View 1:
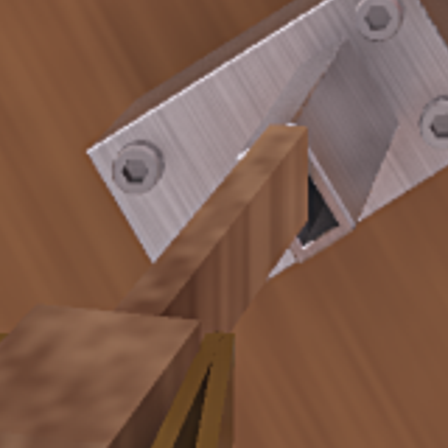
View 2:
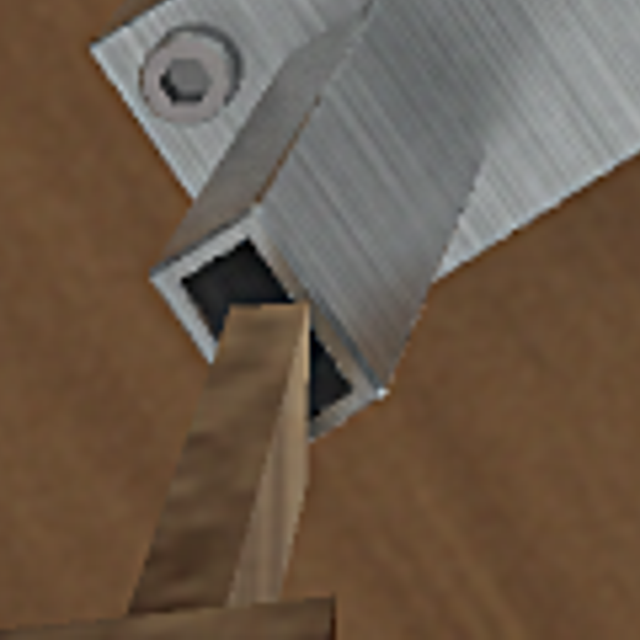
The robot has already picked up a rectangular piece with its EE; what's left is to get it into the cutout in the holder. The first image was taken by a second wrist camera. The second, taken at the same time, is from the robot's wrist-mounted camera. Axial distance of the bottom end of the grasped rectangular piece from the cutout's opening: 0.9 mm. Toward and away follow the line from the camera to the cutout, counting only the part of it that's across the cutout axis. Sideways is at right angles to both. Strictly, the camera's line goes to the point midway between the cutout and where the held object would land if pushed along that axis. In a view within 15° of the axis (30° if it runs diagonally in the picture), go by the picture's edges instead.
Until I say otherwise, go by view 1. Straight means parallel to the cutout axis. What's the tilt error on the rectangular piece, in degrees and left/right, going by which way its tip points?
4.7° right
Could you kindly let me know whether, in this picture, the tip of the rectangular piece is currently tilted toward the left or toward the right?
The tip is tilted toward the right.
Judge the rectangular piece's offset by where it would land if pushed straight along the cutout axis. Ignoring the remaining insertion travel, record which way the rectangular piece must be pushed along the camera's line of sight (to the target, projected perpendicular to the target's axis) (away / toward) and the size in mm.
Away, 3 mm
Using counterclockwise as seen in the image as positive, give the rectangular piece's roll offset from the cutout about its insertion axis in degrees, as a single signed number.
-32.9
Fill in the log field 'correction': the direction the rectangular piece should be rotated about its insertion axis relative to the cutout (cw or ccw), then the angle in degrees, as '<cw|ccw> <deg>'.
ccw 32.9
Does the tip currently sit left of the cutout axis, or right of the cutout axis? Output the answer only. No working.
Left
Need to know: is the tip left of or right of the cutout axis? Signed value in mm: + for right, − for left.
-2
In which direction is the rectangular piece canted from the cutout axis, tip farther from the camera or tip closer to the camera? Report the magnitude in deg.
Closer, 8.5°
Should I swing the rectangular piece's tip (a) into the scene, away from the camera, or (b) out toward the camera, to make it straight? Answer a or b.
a
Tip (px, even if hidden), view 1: (290, 170)
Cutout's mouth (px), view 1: (295, 194)
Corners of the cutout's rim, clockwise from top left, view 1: (252, 163), (287, 141), (338, 225), (302, 247)
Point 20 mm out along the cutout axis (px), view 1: (248, 279)
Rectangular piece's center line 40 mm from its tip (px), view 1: (117, 398)
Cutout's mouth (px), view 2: (265, 336)
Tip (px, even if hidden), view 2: (269, 394)
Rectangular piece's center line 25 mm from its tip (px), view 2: (206, 613)
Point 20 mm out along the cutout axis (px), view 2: (161, 534)
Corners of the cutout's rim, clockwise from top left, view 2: (179, 283), (248, 239), (351, 390), (282, 433)
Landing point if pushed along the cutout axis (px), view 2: (273, 386)
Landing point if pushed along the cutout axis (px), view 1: (292, 167)
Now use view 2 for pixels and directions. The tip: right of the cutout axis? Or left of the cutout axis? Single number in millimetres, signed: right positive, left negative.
2
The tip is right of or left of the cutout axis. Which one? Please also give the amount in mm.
Right, 2 mm
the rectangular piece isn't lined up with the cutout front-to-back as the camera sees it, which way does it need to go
forward, toward the camera
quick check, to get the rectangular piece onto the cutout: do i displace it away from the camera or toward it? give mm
toward the camera, 3 mm
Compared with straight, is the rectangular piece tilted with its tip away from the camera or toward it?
It's tilted with its tip away from the camera.
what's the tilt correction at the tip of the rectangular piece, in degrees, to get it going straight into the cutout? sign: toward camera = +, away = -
+8.3°
